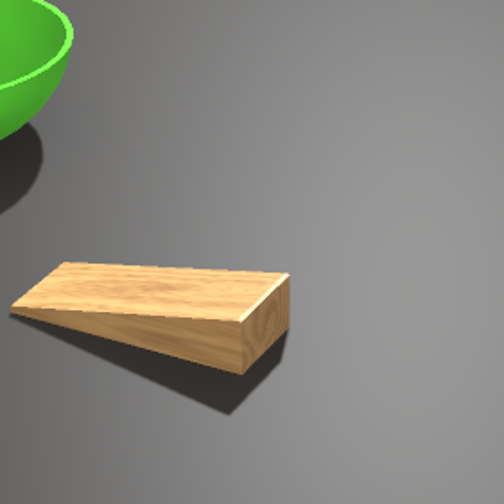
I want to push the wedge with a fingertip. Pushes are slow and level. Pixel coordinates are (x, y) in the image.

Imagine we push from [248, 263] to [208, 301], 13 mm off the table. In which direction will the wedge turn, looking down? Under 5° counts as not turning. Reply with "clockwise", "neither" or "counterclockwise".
clockwise
